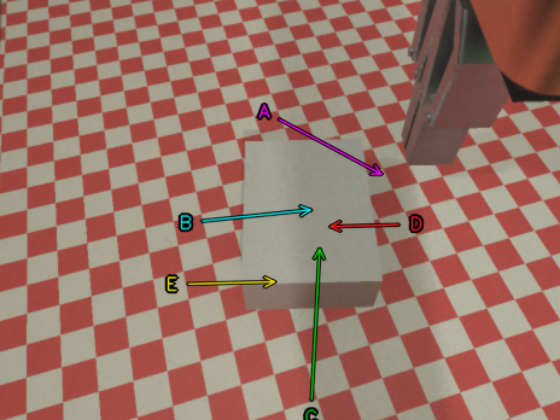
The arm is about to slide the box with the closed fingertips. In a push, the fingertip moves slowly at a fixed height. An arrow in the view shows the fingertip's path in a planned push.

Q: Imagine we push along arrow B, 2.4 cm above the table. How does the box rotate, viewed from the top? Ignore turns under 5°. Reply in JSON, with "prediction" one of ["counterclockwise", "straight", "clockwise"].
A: {"prediction": "straight"}
